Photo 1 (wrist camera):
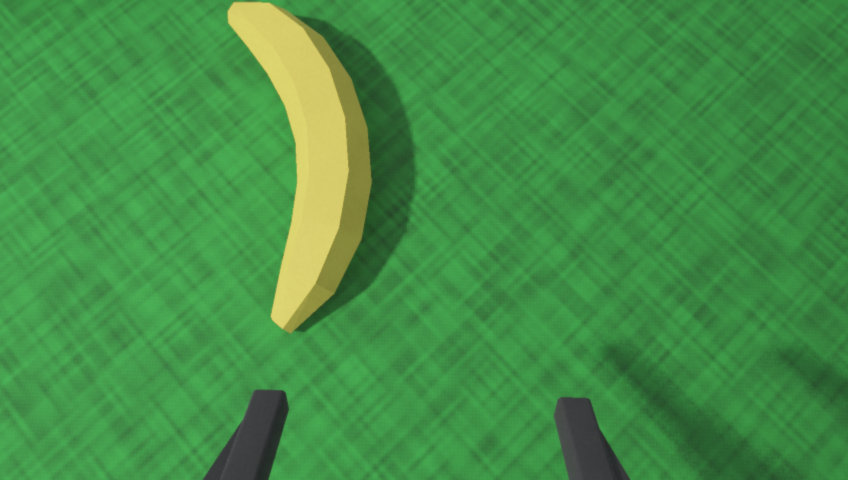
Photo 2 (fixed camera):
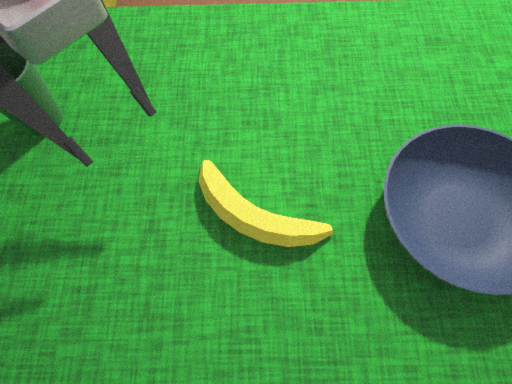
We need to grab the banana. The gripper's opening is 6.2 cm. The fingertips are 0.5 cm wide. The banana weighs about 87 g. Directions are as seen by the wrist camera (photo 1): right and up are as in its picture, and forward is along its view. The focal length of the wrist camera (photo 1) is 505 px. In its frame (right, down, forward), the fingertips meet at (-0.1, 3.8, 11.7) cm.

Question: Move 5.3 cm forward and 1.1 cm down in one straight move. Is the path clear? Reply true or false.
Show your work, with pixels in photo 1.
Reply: Path of the gripper's tip: (421, 403) to (421, 386)
Height above the table: 10.6 cm to 5.2 cm
Nothing is in the way.
Answer: true

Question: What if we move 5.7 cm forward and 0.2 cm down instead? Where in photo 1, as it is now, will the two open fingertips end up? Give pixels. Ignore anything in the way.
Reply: (332, 354) and (512, 358)

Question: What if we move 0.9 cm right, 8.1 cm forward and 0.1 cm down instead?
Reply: (366, 336) and (524, 340)

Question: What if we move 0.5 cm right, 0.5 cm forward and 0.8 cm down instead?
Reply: (312, 425) and (569, 431)
